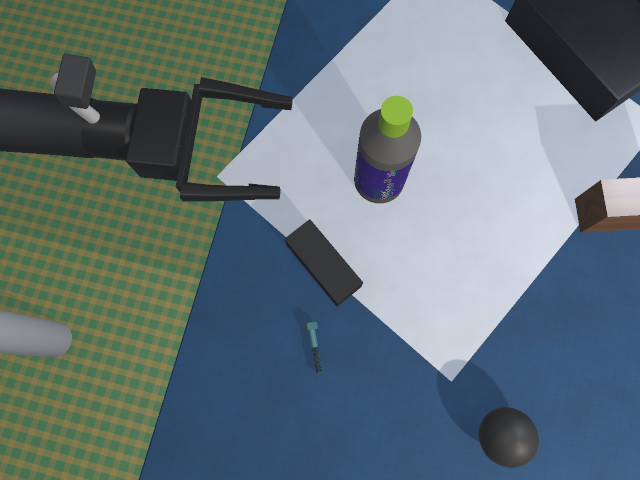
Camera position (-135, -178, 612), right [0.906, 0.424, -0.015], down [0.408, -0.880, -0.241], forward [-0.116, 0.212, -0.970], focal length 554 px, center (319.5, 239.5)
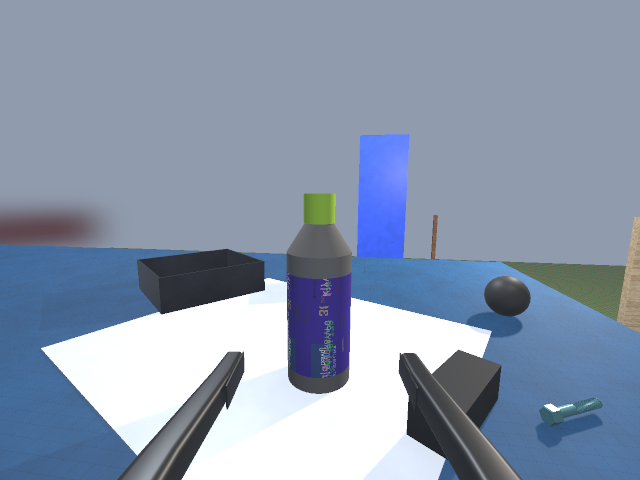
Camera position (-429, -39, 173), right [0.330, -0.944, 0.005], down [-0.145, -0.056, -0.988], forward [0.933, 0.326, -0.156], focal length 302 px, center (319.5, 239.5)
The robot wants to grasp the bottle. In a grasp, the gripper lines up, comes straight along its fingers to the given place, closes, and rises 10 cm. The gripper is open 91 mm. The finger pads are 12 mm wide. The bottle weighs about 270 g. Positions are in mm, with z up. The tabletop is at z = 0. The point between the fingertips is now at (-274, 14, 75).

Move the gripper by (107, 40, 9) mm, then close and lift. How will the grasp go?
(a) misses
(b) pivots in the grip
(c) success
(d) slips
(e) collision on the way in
c
